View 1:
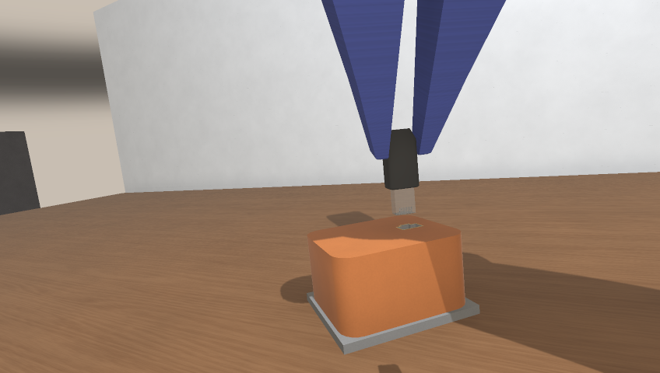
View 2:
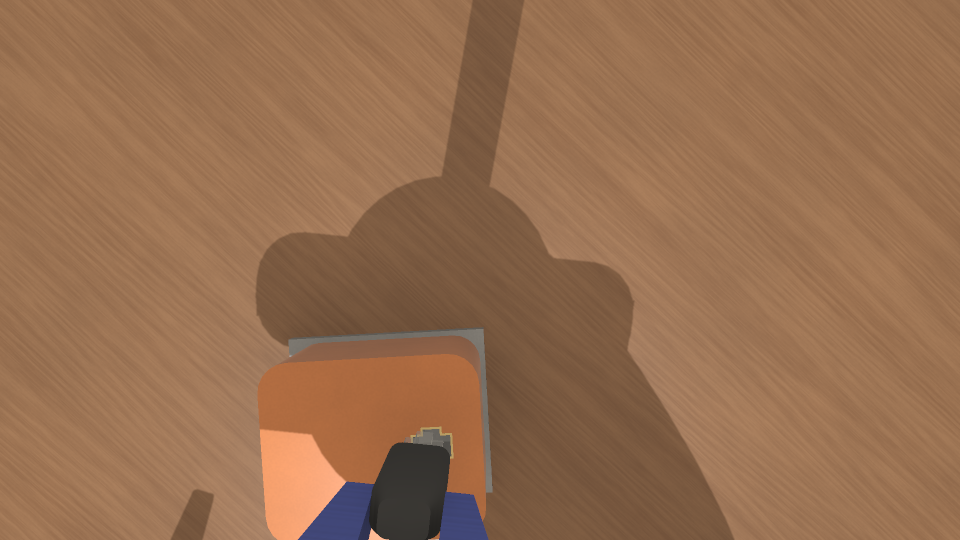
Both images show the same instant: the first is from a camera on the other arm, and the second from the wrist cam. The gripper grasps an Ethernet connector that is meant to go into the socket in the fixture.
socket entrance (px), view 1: (409, 226)
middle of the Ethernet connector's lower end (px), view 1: (403, 213)
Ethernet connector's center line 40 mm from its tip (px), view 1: (398, 142)
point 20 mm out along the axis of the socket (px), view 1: (406, 191)
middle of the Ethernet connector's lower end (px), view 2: (423, 449)
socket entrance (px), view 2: (432, 446)
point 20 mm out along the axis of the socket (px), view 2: (425, 470)
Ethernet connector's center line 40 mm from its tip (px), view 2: (407, 506)
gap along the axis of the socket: 8 mm
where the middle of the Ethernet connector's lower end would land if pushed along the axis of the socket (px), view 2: (426, 440)
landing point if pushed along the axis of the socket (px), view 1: (404, 226)
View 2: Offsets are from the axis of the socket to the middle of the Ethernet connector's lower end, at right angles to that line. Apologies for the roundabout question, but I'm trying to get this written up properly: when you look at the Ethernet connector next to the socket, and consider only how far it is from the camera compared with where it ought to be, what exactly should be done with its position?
Move it farther from the camera
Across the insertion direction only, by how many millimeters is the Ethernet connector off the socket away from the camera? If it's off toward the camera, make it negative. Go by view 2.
-1 mm
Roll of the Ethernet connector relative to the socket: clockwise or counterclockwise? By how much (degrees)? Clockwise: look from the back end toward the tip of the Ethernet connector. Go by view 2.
clockwise, 9°
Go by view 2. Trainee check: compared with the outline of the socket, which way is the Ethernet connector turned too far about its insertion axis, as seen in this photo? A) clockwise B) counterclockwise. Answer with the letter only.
A
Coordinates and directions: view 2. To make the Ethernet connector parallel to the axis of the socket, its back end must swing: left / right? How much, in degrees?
0°
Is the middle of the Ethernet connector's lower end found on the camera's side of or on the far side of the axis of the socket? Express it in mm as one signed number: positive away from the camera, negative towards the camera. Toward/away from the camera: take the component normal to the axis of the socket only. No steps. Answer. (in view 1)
1
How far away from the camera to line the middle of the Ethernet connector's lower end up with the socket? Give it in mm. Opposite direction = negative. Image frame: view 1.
-1
